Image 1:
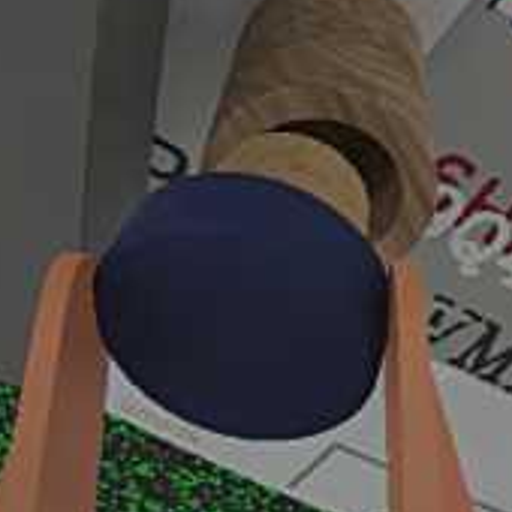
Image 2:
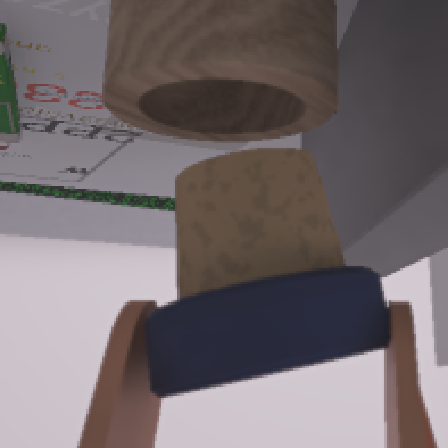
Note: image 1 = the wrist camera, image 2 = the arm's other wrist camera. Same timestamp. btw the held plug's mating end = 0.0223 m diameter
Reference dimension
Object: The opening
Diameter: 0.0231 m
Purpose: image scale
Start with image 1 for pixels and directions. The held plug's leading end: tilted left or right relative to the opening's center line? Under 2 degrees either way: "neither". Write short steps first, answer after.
Leading end at (291, 200)
20 mm back along its center line: (247, 301)
If it were straight, that would be at (277, 303)
The difference has a component of 30.8 px left
At about 9.31 px/mm, that's 30.8 / 9.31 = 3.3 mm
Its tail end leans asin(3.3 / 20) = 9° that way, so its leading end points right
So: right

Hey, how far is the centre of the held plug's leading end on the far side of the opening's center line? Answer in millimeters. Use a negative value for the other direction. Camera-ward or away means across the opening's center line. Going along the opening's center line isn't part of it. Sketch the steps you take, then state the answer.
Image 1: leading end at (291, 200), opening at (317, 193)
Image 2: leading end at (246, 171), opening at (223, 109)
Let g be the gap along the axis, d the offset away from image 1's camera, and s the offset to the right in image 1
s ≈ -3.2 mm
In image 1 it looks 1.3 mm out along the axis: 0.55 g + 0.83 d + 0.02 s = 1.3
In image 2 it looks 8.7 mm out along the axis: 0.94 g - 0.33 d + 0.02 s = 8.7
Solving: g = 8.0 mm, d = -3.7 mm
So: -3.7

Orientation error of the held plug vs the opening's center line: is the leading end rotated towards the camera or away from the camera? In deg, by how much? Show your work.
Leading end at (291, 200)
20 mm back along its center line: (247, 301)
If it were straight, that would be at (277, 303)
The difference has a component of 3.9 px away from the camera
At about 6.95 px/mm, that's 3.9 / 6.95 = 0.6 mm
Its tail end leans asin(0.6 / 20) = 2° that way, so its leading end points towards the camera
So: 2 degrees towards
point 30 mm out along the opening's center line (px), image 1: (303, 343)
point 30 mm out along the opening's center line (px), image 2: (215, 333)
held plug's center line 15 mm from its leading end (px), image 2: (262, 276)
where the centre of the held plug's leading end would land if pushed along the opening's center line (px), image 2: (247, 118)
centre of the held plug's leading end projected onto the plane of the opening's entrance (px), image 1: (295, 167)

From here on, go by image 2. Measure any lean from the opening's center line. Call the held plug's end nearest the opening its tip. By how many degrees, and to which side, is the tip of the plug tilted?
9° to the left

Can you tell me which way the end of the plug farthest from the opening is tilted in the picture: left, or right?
Right
